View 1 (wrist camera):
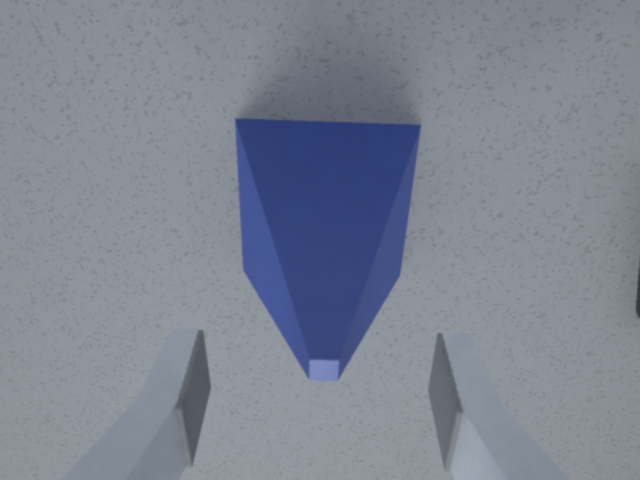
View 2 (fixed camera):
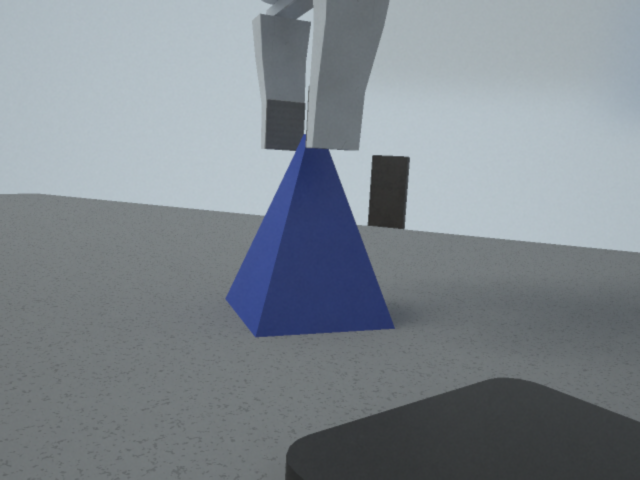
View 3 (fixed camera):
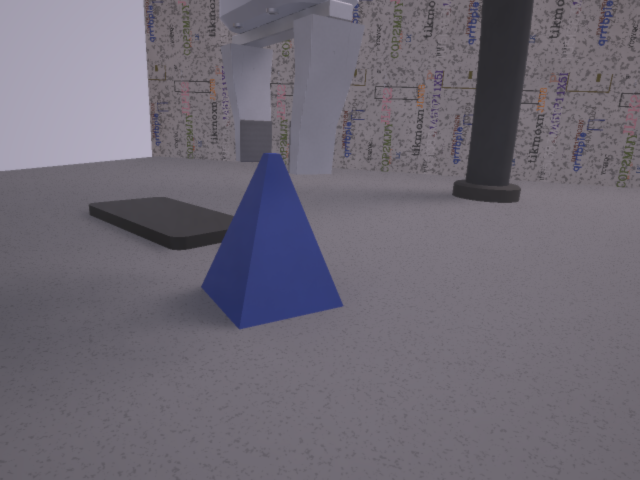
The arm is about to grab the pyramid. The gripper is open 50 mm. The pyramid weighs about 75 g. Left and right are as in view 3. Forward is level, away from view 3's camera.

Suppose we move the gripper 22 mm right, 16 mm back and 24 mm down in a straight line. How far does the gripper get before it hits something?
About 22 mm
